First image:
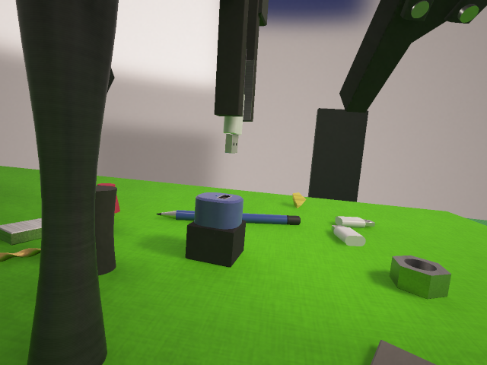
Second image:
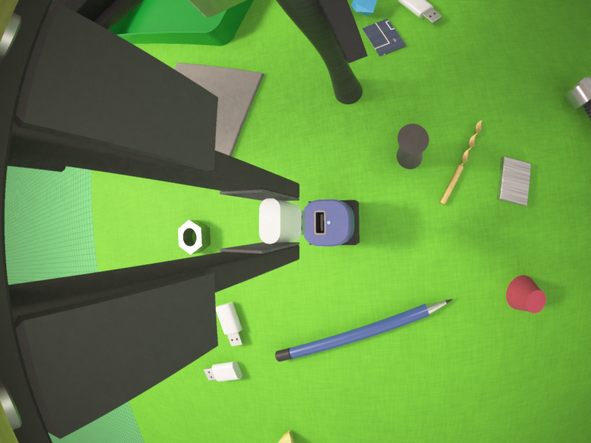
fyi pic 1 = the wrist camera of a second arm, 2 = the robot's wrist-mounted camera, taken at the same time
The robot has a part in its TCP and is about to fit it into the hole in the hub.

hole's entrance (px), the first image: (224, 196)
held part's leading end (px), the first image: (231, 152)
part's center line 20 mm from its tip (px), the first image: (233, 121)
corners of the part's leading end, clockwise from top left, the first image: (224, 152), (230, 152), (237, 152), (231, 153)
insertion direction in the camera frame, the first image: [-0.08, 0.99, 0.11]
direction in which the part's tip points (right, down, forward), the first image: [-0.08, 0.99, 0.14]
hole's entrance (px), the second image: (319, 222)
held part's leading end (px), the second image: (300, 223)
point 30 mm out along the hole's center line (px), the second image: (305, 223)
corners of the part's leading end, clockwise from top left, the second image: (296, 211), (305, 211), (305, 235), (296, 234)
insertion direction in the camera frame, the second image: [0.33, 0.00, 0.94]
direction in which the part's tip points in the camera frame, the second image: [0.34, 0.03, 0.94]
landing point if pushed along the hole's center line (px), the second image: (316, 222)
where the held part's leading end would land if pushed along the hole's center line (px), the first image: (227, 197)
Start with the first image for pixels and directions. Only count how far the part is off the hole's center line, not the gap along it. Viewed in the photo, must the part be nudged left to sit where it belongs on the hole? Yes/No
Yes
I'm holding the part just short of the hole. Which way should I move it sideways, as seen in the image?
Left.
